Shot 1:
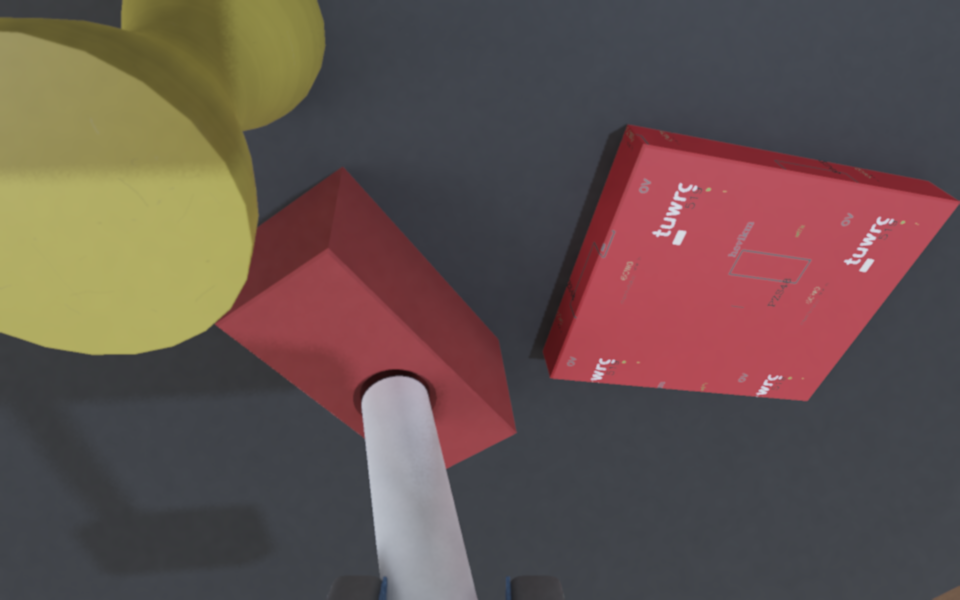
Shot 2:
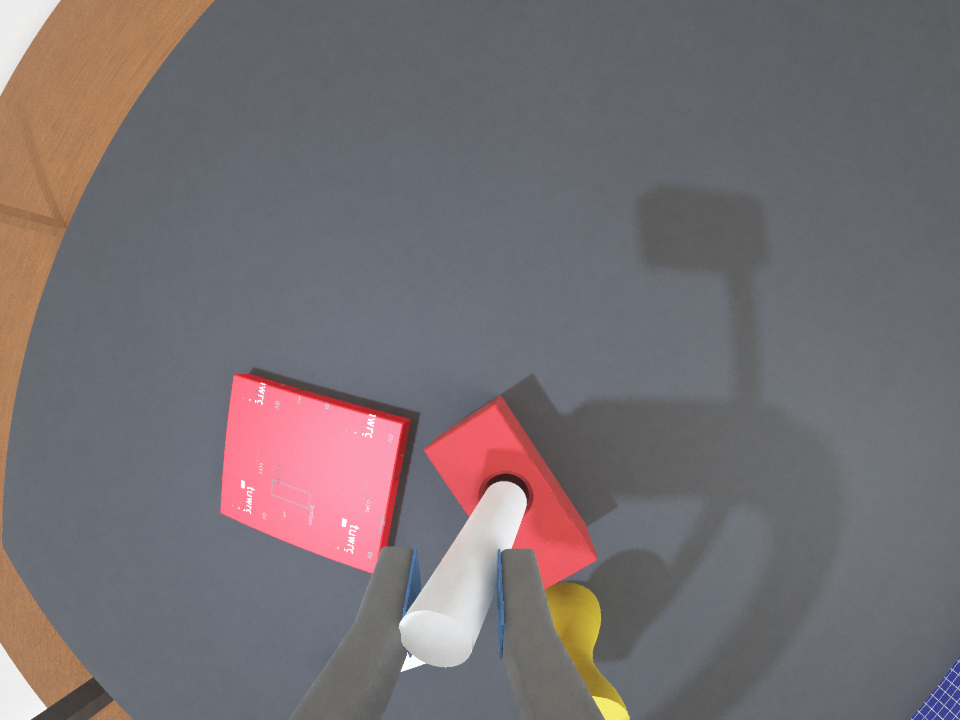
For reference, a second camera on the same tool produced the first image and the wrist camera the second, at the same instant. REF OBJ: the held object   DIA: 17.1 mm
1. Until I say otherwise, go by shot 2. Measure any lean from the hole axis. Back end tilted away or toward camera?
away
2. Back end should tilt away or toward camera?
toward
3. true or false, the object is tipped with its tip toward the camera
true
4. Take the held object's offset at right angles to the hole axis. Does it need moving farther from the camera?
No.
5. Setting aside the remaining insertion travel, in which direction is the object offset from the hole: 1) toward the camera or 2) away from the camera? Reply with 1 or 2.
2
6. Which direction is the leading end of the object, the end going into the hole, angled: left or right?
right
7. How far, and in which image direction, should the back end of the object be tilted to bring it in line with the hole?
6.9° to the right
